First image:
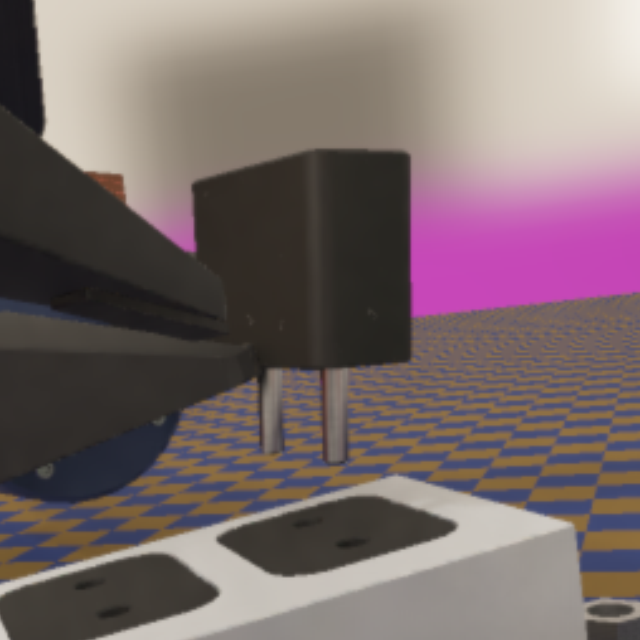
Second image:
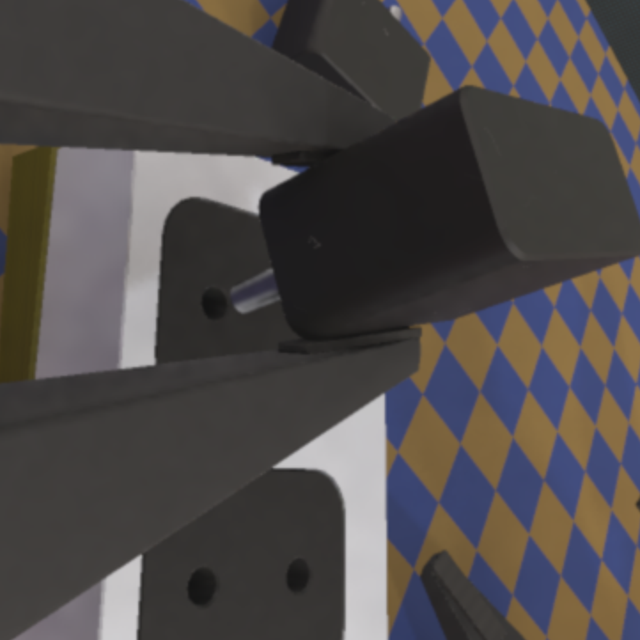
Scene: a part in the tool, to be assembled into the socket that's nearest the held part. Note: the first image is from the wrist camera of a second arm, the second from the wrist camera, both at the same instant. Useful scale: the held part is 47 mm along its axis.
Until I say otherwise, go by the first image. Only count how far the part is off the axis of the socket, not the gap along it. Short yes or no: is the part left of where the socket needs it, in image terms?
Yes
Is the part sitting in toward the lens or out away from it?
out
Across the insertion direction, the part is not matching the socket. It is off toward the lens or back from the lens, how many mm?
Back from the lens, 5.8 mm.
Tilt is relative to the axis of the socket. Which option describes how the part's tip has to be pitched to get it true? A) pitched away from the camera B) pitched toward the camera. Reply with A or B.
A
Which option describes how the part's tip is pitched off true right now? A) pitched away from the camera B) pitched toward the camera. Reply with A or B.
B
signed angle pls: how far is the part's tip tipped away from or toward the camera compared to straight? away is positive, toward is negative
-3°
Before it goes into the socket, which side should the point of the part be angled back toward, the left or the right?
It should be angled back toward the right.
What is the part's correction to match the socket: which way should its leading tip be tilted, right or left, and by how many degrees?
Right, 8 degrees
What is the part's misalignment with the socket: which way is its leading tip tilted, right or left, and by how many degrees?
Left, 8 degrees
